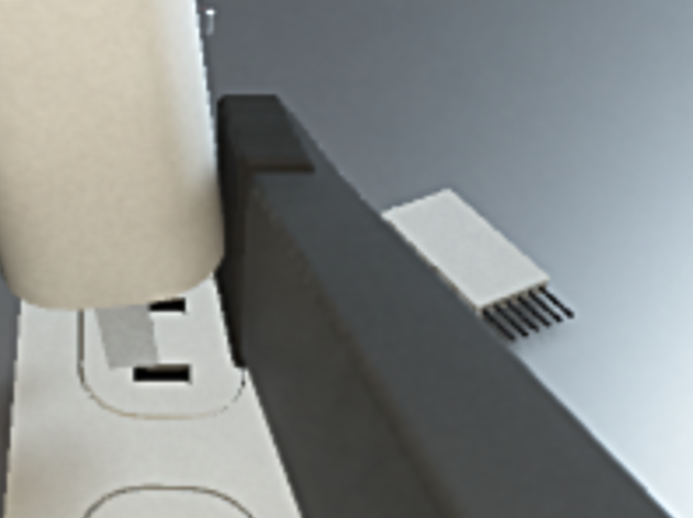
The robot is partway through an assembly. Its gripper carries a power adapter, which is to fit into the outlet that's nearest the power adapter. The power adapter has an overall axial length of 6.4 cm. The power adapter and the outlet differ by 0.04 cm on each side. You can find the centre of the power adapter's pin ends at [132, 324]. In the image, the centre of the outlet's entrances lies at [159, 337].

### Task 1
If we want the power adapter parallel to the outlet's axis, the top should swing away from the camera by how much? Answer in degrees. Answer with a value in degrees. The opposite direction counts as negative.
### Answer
3

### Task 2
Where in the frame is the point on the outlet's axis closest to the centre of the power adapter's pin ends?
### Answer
[162, 286]

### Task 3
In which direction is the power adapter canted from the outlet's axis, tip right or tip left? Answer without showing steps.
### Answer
right

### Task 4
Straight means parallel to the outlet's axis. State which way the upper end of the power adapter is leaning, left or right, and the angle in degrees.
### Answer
Left, 9 degrees

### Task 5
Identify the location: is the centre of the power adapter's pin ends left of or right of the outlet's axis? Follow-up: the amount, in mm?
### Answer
3.7 mm left

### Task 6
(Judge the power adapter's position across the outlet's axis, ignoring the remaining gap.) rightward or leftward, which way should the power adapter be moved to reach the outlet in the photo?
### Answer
rightward

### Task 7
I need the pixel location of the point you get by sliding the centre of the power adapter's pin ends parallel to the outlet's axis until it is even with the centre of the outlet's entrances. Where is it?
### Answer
[131, 376]

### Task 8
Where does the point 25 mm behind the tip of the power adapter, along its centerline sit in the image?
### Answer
[102, 184]

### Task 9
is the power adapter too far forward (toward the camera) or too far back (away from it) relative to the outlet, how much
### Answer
too far forward, 7.2 mm

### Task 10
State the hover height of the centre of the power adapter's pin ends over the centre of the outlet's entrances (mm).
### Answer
9.9
